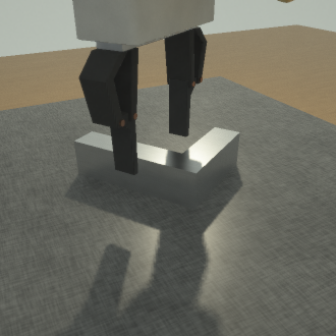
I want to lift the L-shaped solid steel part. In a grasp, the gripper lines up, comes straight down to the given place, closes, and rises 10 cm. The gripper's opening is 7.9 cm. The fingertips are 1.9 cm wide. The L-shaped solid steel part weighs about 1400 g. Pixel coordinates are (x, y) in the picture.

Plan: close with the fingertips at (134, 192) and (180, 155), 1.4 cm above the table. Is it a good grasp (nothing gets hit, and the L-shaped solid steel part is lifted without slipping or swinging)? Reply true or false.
true
